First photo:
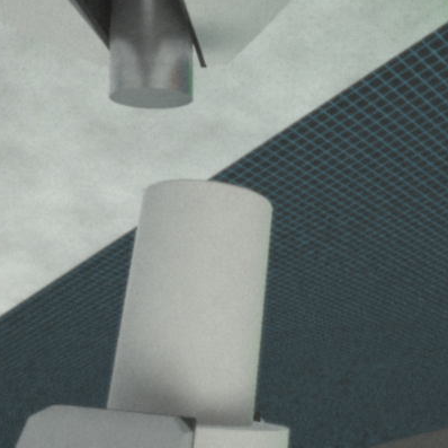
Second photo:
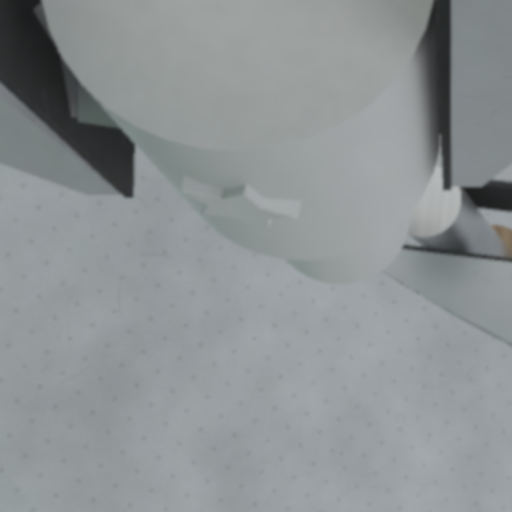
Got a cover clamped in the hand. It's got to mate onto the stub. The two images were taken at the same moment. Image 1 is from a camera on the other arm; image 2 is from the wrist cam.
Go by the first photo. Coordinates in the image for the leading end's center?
x=208, y=200

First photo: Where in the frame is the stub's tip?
x=151, y=98

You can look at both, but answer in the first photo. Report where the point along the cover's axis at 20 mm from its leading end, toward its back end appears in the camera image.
x=185, y=375

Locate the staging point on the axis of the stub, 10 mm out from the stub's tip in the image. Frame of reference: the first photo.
x=150, y=187

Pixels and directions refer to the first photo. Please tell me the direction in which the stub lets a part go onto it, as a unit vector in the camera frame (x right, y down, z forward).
[-0.02, -0.99, 0.13]

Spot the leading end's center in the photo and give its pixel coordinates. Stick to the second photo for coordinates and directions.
x=341, y=218

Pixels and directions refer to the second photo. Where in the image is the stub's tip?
x=425, y=200

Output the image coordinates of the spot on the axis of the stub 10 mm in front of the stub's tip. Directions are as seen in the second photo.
x=402, y=178

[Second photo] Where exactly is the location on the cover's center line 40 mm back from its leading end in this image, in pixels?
x=268, y=36

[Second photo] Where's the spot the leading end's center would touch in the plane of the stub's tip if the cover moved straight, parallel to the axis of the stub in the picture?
x=371, y=239

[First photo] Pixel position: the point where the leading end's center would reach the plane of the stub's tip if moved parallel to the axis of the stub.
x=208, y=111

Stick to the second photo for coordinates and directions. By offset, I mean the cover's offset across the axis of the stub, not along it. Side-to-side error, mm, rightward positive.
-7 mm

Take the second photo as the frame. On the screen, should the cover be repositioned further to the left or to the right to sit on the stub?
It should be repositioned further to the right.

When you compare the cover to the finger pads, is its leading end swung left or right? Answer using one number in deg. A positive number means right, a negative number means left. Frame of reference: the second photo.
0

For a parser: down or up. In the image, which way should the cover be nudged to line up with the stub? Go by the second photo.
up

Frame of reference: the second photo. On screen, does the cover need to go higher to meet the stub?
Yes

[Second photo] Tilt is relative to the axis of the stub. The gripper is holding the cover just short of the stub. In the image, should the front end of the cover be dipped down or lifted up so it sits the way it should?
up

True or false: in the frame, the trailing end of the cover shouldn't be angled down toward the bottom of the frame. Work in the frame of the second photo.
False

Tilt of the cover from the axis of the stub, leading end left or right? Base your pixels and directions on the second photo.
left
